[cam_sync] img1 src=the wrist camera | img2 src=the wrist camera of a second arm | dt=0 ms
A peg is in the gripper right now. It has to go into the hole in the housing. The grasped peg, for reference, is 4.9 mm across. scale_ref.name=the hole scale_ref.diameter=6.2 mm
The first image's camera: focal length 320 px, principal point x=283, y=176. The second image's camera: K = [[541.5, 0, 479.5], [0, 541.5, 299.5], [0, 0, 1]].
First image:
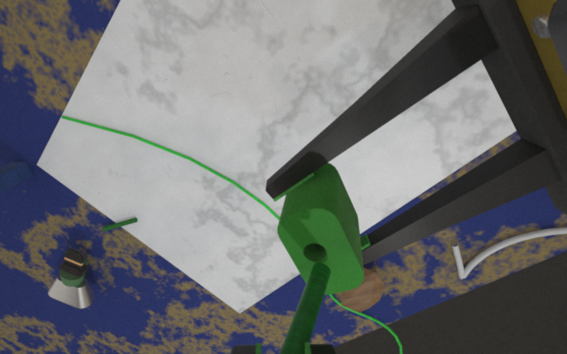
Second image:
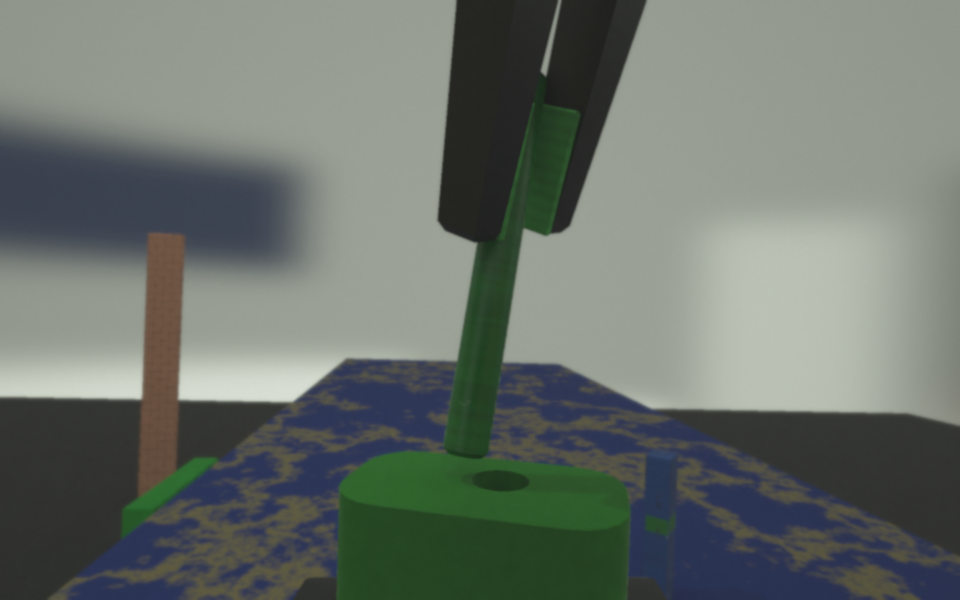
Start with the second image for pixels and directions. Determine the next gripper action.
Tilt the peg's back end 7° left and 9° to the near side, pivoting on its tip. Move the peg 3.8 mm right. Then push it straight in.
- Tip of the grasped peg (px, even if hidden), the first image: x=322, y=269
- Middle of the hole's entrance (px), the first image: x=314, y=252
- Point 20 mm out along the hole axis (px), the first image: x=309, y=317
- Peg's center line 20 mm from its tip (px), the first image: x=299, y=334
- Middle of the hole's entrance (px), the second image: x=500, y=480
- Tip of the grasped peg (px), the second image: x=464, y=454
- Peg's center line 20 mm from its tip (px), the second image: x=494, y=269
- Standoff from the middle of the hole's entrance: 2.5 mm
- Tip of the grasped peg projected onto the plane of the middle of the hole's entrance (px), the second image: x=464, y=478
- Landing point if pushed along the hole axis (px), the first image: x=322, y=262
